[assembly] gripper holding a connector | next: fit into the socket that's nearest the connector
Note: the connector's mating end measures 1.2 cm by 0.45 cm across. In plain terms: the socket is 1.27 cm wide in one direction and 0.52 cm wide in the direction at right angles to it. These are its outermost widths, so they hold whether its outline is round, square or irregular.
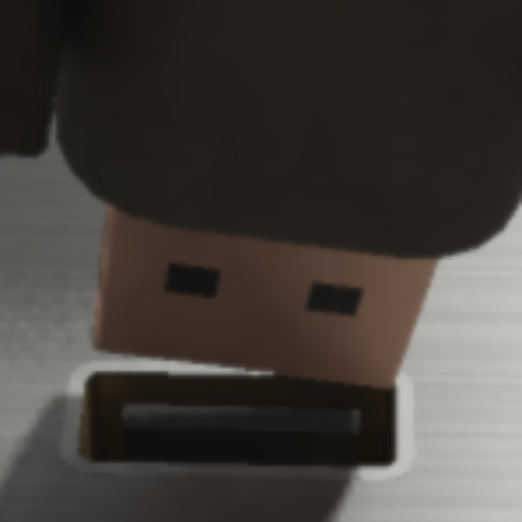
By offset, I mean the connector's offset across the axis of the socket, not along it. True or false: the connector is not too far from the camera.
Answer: False
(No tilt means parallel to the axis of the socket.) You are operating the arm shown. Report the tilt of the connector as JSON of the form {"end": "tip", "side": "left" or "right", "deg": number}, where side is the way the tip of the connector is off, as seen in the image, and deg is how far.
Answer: {"end": "tip", "side": "left", "deg": 8}
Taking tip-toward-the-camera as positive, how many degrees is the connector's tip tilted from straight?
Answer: -16 degrees
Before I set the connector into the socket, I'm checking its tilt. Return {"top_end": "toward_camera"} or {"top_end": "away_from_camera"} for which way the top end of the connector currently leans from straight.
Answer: {"top_end": "toward_camera"}
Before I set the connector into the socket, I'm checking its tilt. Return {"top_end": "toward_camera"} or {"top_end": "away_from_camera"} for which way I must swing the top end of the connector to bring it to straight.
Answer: {"top_end": "away_from_camera"}
